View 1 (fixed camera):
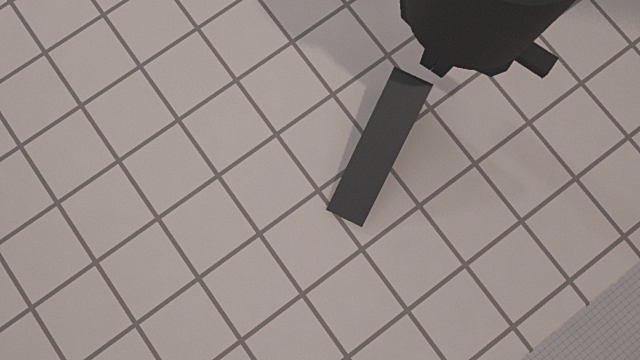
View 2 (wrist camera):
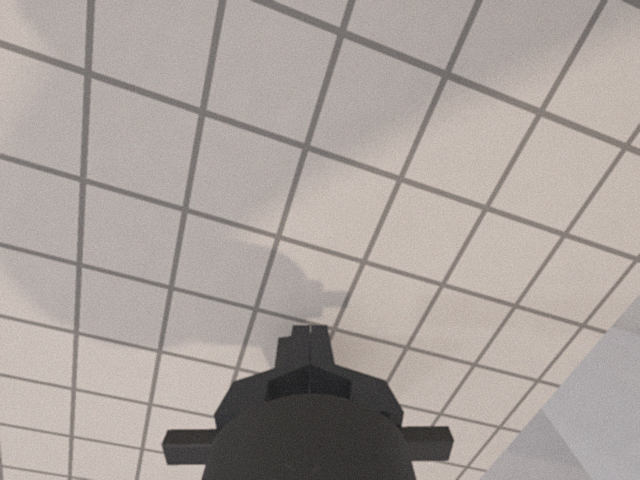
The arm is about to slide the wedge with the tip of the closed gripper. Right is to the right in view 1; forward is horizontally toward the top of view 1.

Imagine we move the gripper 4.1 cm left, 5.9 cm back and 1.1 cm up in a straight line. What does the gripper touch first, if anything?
The wedge
